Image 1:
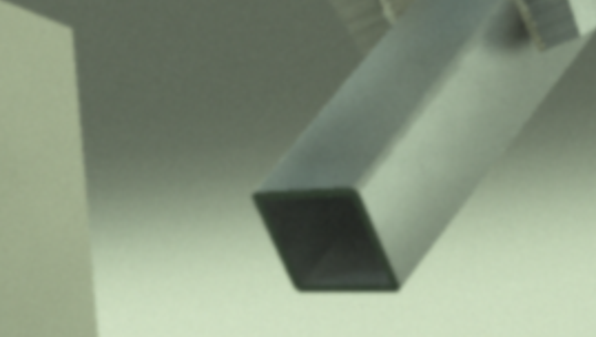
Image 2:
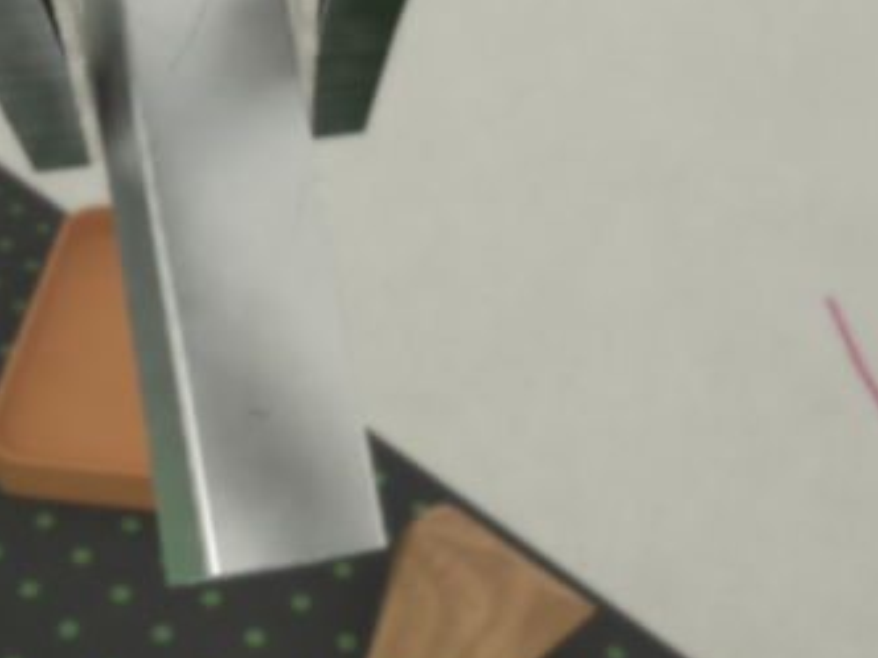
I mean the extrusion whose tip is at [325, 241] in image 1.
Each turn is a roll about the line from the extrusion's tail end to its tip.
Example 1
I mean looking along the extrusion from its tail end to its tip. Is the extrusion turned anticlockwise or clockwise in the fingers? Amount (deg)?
anticlockwise, 15 deg
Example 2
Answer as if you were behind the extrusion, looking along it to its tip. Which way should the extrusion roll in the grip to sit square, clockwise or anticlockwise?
clockwise
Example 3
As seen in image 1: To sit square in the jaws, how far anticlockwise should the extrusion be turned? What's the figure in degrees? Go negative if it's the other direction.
15
